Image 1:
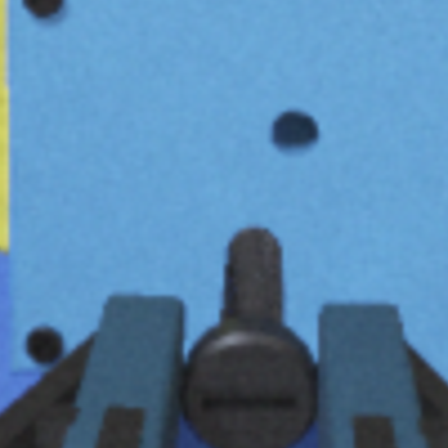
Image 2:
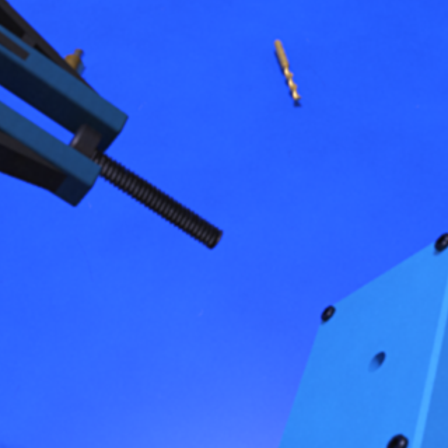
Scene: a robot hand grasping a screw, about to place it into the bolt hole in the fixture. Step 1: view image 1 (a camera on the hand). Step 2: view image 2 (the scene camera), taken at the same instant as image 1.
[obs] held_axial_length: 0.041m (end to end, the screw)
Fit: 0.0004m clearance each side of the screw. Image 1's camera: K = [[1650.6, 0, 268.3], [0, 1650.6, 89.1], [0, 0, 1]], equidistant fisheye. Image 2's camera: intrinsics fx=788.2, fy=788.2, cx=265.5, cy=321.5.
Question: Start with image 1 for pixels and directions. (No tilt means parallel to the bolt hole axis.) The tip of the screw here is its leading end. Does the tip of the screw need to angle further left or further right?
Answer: Further right
